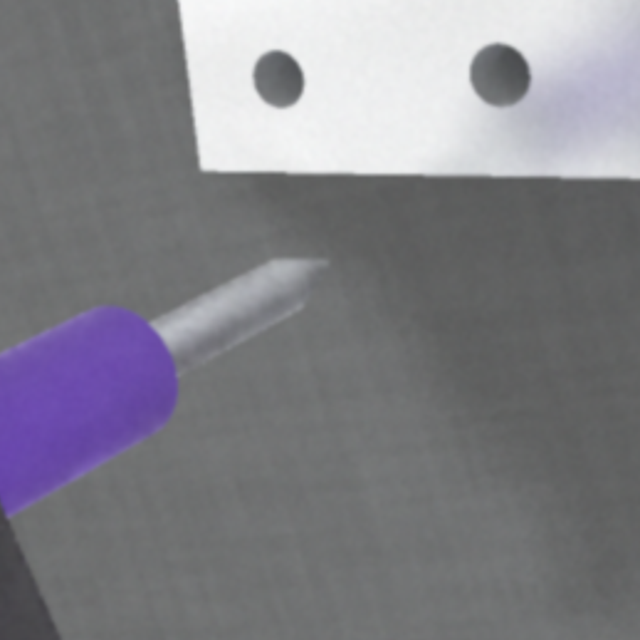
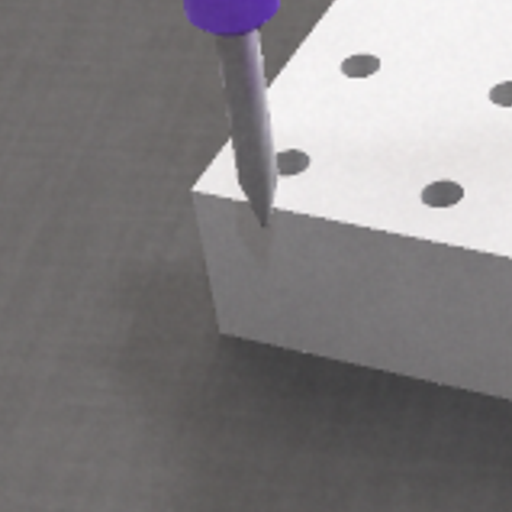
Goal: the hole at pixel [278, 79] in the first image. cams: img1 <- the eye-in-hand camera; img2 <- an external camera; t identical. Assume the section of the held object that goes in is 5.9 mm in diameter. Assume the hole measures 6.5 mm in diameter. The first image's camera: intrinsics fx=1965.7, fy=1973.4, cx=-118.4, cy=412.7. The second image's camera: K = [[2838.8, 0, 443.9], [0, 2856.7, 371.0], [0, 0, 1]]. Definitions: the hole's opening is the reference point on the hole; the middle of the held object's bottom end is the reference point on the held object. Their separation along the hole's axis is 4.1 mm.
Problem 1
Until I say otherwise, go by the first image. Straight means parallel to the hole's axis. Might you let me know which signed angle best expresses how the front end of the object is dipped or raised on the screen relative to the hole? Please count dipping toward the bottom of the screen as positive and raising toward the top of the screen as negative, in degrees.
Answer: +2°
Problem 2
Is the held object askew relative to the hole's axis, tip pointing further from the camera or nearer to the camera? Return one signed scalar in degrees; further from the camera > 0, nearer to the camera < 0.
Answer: +1
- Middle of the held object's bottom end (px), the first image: [327, 262]
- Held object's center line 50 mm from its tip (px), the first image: [41, 414]
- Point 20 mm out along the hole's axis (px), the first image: [172, 128]
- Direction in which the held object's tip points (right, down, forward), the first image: [0.67, -0.32, 0.67]
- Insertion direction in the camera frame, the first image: [0.67, -0.36, 0.65]
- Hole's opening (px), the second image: [289, 162]
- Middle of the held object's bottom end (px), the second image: [265, 227]
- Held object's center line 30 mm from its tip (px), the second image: [239, 54]
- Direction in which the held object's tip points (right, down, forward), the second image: [0.08, 0.76, 0.65]
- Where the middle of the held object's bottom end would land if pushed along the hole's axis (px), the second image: [269, 248]
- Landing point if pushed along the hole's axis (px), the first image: [346, 251]
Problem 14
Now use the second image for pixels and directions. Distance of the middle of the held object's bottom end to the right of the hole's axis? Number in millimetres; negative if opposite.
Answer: -5.1
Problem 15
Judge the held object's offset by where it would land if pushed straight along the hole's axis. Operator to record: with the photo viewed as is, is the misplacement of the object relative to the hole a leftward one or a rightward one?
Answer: Leftward
